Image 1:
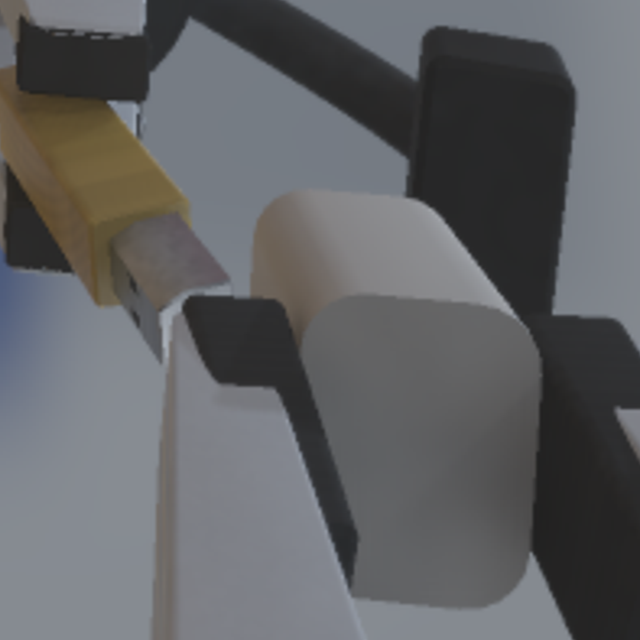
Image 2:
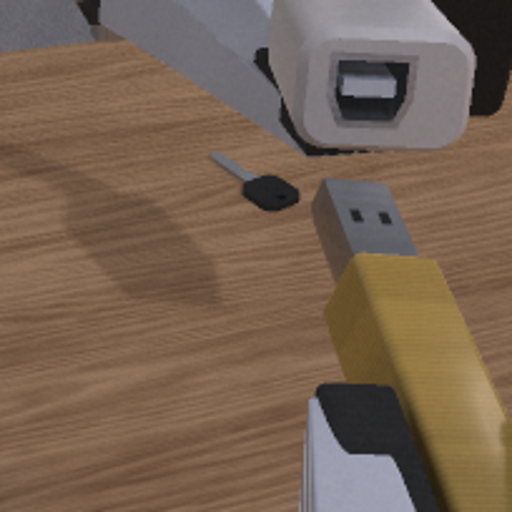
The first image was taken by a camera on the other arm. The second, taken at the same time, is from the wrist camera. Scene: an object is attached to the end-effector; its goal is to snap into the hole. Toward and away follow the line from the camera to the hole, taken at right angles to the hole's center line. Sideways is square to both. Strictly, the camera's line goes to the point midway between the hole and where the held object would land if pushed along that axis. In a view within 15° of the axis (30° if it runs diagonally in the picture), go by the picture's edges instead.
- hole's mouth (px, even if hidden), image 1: (347, 335)
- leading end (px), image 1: (197, 329)
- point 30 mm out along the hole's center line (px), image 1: (280, 199)
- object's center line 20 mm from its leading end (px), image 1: (113, 212)
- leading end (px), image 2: (343, 200)
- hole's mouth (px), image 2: (370, 91)
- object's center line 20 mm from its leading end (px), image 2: (403, 350)
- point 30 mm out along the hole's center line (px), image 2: (449, 223)
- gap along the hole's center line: 6 mm
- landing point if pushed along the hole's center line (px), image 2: (332, 174)
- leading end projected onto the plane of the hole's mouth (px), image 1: (207, 364)
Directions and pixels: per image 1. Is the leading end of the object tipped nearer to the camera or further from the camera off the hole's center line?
further
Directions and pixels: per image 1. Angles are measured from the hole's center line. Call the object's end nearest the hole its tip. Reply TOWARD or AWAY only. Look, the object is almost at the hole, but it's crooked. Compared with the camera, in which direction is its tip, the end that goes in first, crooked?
AWAY
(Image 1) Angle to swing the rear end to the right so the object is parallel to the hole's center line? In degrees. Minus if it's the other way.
14
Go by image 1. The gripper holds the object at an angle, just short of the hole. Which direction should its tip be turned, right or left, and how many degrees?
Left, 14 degrees
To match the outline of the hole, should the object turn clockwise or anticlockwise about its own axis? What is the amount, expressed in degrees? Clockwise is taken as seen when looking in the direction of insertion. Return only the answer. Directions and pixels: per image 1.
10 deg anticlockwise
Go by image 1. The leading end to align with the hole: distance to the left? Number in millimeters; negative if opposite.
-12
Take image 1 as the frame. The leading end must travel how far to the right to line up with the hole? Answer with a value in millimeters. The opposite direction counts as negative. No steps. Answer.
12
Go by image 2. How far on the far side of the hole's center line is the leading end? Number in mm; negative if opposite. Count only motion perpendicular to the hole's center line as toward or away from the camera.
8
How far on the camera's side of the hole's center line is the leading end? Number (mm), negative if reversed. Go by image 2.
-8
